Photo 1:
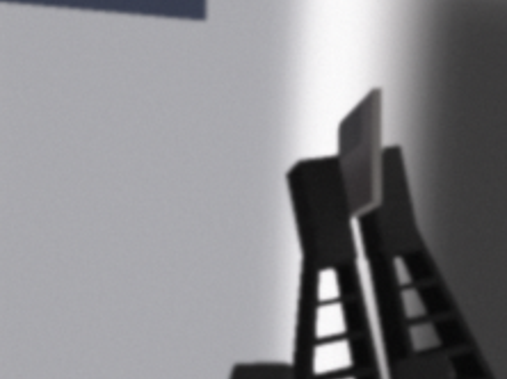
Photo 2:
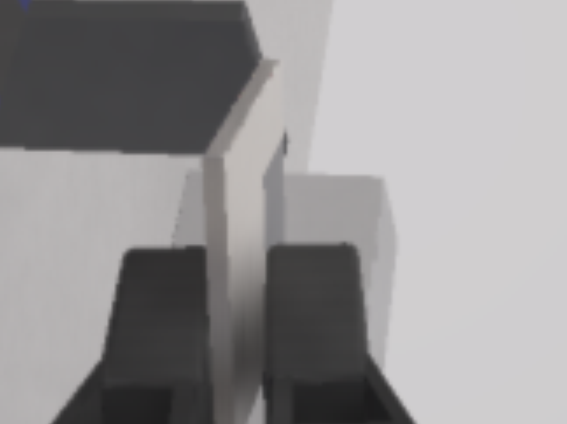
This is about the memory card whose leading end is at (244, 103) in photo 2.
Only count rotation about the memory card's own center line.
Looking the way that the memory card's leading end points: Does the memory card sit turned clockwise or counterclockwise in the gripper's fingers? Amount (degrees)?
counterclockwise, 12.2 degrees
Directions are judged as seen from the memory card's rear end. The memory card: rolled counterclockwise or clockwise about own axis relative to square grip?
counterclockwise
